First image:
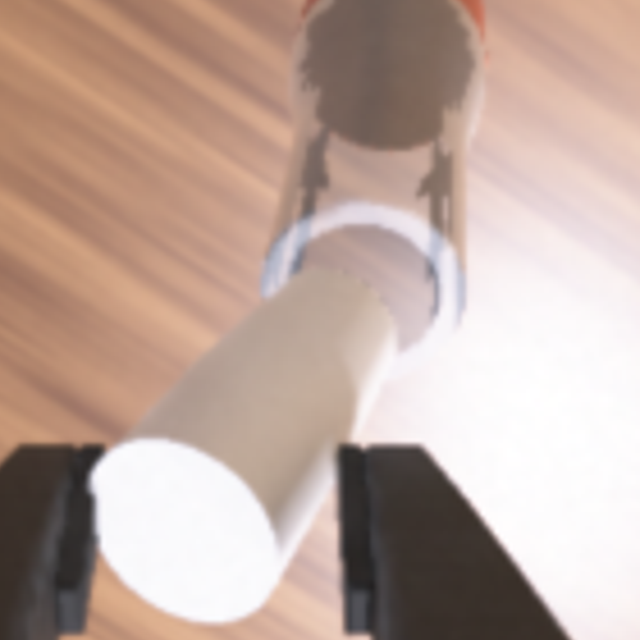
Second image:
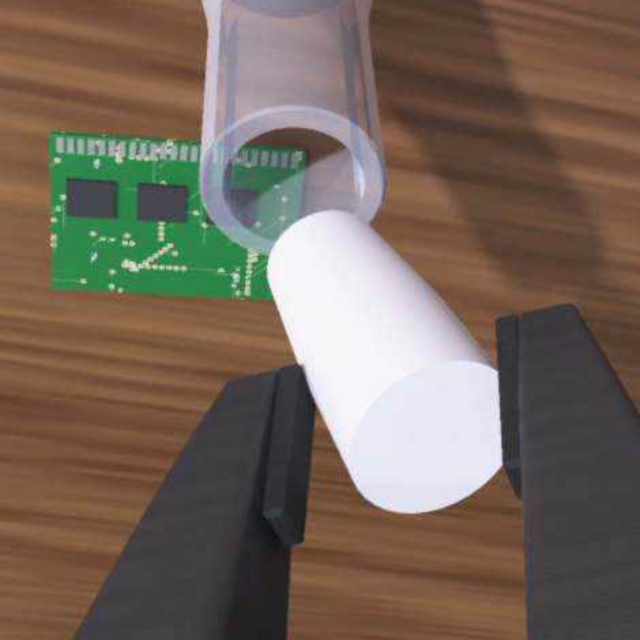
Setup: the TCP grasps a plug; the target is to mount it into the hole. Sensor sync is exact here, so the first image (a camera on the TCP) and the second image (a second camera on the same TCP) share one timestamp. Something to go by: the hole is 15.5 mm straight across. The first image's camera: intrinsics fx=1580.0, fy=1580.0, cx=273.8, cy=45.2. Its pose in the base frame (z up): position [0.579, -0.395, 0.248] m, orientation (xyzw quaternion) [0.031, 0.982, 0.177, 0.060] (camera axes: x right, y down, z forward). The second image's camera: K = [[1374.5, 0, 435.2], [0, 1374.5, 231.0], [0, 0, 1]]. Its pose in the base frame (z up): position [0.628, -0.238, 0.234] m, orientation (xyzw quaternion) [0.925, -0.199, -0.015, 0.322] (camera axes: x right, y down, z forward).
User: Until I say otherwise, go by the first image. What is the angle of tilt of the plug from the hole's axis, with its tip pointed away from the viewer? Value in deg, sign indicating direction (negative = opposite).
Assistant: -3

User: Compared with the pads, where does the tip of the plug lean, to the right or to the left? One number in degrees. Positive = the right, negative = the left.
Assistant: 24

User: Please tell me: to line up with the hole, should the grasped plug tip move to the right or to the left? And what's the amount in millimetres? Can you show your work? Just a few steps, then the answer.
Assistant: Tip at (333, 327), hole at (362, 293)
Gap along the axis ≈ 11.3 mm
Pushed straight in, it lands at (341, 268)
Its miss has a component of 24.1 px to the left
Scale that way ≈ 10.13 px/mm
Offset = 24.1 / 10.13 = 2.4 mm
=> 2.4 mm right

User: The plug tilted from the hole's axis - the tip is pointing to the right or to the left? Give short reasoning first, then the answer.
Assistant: Tip at (333, 327)
30 mm back along its center line: (187, 523)
If it were straight, that would be at (304, 536)
The difference has a component of 119.1 px to the left
At about 13.3 px/mm, that's 119.1 / 13.3 = 9.0 mm
Its rear end leans asin(9.0 / 30) = 17° that way, so its tip points to the right
=> Right

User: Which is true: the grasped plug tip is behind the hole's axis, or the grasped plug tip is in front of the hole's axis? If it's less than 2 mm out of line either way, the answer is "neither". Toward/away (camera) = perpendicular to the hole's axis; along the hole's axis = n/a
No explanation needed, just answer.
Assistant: In front

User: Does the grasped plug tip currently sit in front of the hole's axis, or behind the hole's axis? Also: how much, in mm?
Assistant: 2.5 mm in front
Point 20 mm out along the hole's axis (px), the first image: (350, 407)
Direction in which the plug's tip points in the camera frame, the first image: [0.40, -0.34, 0.85]
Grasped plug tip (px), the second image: (324, 262)
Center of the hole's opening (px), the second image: (293, 186)
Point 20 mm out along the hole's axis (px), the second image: (297, 304)
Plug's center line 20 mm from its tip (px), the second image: (391, 367)
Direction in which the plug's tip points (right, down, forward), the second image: [-0.38, -0.47, 0.80]
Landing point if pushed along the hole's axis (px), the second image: (320, 199)
